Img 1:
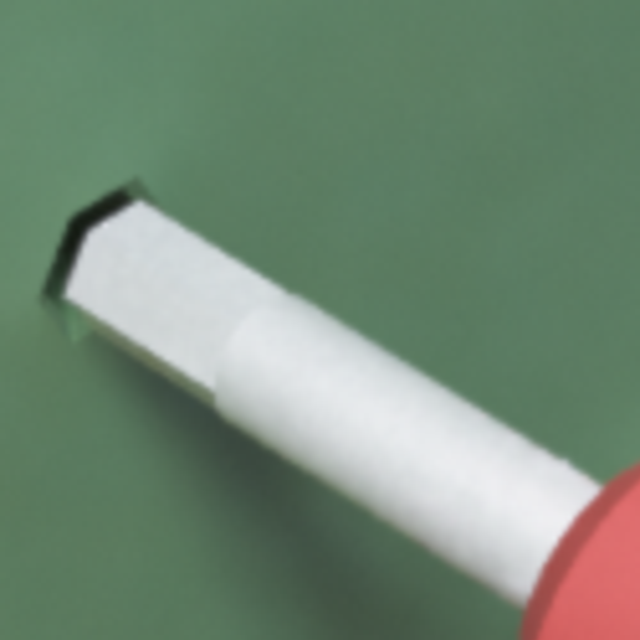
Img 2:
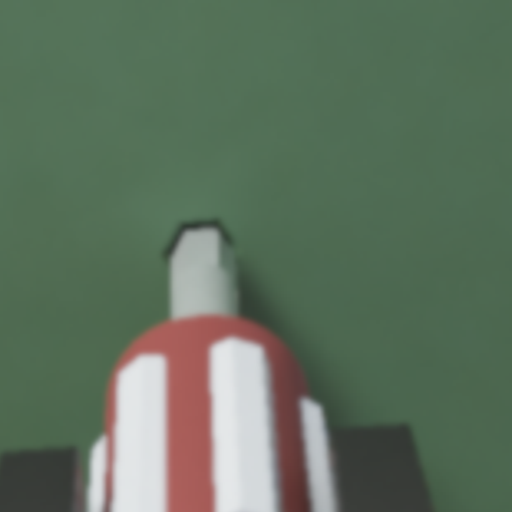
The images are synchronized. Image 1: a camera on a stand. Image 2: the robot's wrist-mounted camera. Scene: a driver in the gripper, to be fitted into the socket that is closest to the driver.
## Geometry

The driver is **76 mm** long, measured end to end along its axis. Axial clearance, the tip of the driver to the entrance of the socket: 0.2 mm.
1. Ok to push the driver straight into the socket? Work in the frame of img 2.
Yes. It's lined up and straight, so push it straight in.
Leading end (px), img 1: x=109, y=260
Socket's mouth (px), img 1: x=104, y=260
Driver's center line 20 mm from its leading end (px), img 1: x=424, y=461
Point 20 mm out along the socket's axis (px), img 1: x=417, y=460
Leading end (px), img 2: x=203, y=253
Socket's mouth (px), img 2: x=201, y=252
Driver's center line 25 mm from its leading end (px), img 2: x=206, y=359
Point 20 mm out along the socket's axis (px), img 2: x=203, y=335
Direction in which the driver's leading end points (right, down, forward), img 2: [0.04, -0.38, 0.92]
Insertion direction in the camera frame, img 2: [0.05, -0.38, 0.92]
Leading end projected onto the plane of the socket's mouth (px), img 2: x=203, y=252
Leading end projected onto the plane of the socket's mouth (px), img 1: x=107, y=259
